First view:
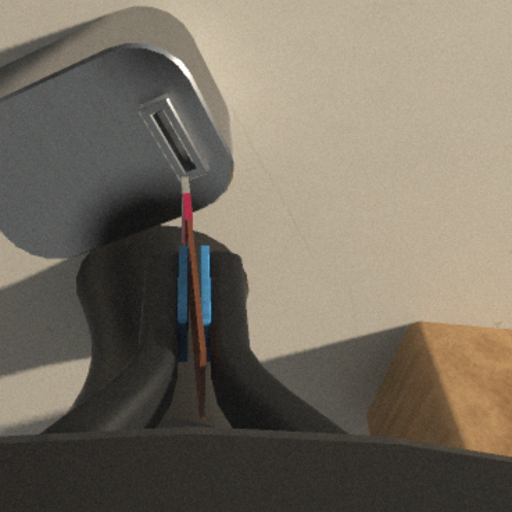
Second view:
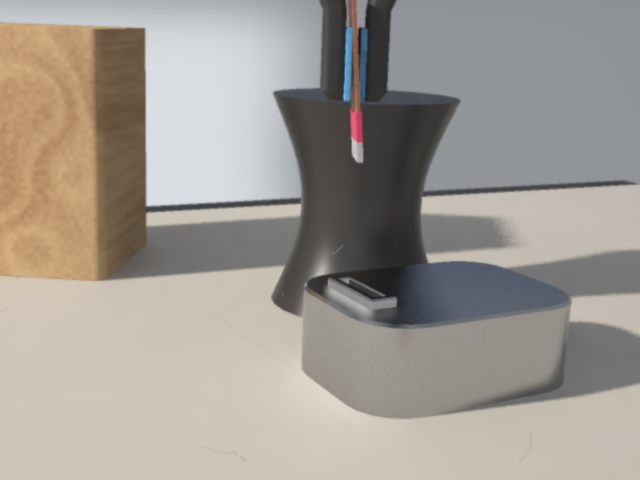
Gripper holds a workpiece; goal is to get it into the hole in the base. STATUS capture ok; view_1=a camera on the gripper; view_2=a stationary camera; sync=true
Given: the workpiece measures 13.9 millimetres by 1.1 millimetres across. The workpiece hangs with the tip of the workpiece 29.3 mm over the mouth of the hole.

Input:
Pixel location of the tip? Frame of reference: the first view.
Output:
[185, 211]
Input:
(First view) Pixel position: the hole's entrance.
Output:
[174, 143]
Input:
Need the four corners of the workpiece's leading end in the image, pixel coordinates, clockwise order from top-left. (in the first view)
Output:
[181, 177], [188, 176], [188, 243], [182, 243]
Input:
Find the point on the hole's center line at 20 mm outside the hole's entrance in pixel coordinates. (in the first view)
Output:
[171, 202]
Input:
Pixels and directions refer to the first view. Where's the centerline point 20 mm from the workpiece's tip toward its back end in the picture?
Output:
[194, 306]
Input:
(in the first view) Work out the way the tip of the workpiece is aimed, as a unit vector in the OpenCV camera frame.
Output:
[-0.08, -0.63, 0.77]
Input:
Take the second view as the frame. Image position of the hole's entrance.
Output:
[361, 286]
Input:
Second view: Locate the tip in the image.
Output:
[357, 158]
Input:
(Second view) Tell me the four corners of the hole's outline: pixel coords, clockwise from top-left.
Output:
[339, 278], [349, 277], [384, 295], [374, 296]
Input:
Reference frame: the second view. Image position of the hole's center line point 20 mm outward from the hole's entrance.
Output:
[365, 198]
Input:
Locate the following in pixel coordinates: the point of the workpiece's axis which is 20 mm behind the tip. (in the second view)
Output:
[354, 61]
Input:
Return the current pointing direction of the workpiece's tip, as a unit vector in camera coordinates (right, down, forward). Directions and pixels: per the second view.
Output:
[0.04, 0.98, 0.19]
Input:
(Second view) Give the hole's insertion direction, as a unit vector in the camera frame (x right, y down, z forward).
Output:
[-0.04, 0.97, 0.23]
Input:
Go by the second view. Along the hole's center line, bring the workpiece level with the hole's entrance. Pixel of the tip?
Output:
[351, 293]
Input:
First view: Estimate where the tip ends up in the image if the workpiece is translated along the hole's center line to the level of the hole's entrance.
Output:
[187, 120]
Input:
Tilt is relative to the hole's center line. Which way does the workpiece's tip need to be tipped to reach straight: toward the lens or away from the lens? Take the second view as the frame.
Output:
Away from the lens, by 2°.
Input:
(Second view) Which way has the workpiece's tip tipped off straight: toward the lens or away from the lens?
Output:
Toward the lens, by 2°.
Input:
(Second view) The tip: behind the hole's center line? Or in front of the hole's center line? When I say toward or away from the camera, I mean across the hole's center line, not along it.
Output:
in front
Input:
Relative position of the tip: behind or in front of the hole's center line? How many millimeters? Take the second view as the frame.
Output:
5 mm in front
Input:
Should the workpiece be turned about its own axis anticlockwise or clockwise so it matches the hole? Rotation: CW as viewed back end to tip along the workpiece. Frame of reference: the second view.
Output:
anticlockwise
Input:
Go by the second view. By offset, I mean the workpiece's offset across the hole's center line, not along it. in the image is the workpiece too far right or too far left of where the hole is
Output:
too far left
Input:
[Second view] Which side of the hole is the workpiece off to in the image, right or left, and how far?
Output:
Left, 2 mm
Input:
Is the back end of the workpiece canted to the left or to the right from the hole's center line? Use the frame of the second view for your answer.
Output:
left
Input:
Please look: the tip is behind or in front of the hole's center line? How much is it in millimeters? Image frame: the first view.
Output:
5 mm in front
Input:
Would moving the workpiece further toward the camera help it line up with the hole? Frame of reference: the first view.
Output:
No
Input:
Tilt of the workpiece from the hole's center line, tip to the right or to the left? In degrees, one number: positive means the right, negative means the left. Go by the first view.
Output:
-5
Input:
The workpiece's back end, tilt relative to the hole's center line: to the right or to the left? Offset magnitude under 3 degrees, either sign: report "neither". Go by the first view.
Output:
right
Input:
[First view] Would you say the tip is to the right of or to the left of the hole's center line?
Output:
right
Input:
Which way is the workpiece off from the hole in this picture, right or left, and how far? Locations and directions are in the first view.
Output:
Right, 2 mm
